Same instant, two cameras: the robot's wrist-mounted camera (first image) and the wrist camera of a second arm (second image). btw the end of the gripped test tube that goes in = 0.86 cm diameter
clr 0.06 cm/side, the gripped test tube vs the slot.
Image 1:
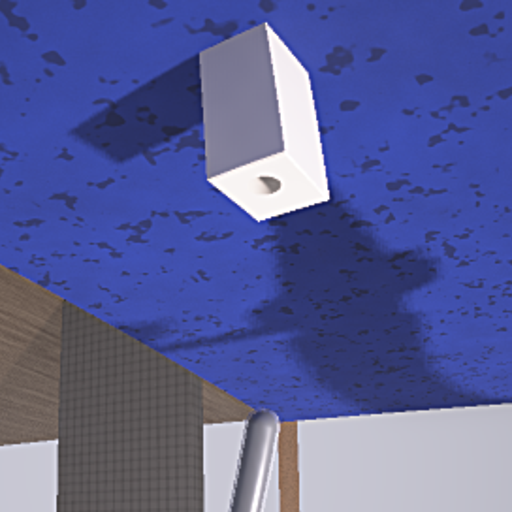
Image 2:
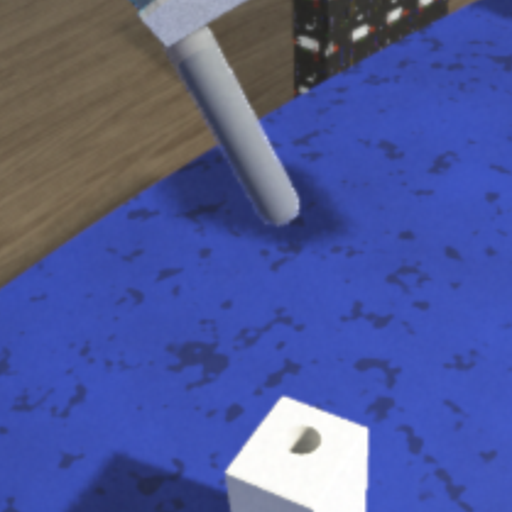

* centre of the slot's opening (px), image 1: (264, 185)
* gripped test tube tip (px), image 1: (265, 408)
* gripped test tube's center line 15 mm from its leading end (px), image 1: (254, 467)
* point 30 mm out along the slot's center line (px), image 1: (272, 280)
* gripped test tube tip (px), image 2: (285, 220)
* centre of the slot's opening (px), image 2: (301, 439)
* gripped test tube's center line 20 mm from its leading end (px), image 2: (242, 141)
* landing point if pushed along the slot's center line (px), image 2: (295, 430)
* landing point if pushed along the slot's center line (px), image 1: (251, 185)

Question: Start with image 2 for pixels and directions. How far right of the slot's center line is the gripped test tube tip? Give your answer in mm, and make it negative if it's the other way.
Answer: -1.5

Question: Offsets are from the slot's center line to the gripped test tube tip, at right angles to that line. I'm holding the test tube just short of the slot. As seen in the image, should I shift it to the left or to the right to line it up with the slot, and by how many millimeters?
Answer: To the right, 1.5 mm

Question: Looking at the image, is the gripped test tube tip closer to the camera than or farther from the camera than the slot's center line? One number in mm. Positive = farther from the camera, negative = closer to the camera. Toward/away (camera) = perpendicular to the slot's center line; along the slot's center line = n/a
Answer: 3.0

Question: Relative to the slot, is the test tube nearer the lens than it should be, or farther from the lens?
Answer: Farther

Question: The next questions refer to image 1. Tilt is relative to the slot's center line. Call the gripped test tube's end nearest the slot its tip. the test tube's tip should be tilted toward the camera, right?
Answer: no

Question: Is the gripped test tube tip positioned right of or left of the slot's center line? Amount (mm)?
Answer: 3.4 mm left
